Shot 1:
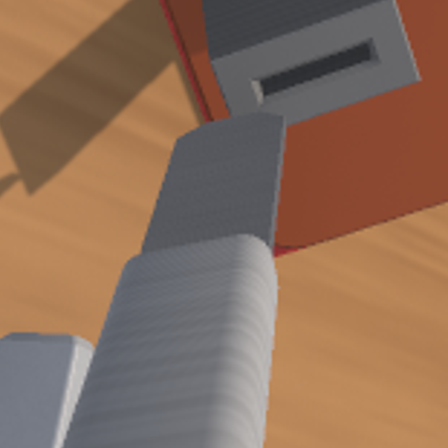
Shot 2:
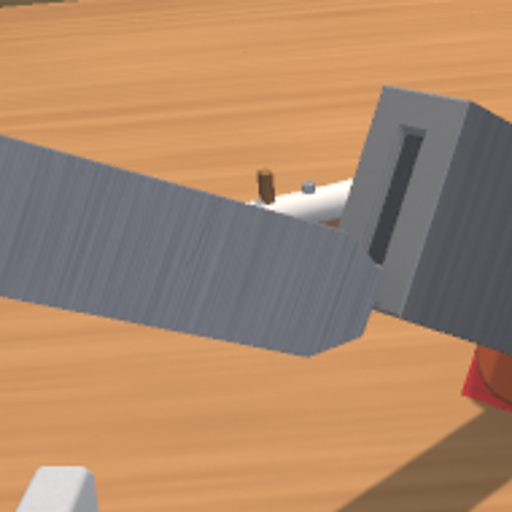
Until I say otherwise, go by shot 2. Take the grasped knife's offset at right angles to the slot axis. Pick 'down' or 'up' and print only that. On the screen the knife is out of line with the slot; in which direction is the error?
down

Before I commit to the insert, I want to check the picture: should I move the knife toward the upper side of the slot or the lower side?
Move it toward the upper side in the picture.

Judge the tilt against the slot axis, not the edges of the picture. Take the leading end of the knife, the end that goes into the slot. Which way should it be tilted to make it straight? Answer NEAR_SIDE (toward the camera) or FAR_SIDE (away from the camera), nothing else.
FAR_SIDE

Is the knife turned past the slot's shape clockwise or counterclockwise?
clockwise

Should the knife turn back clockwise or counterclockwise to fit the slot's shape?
counterclockwise

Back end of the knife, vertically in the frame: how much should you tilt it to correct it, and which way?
4°, up

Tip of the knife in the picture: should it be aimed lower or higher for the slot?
lower

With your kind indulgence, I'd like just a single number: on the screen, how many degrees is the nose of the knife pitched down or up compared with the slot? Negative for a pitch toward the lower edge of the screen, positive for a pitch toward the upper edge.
+4°
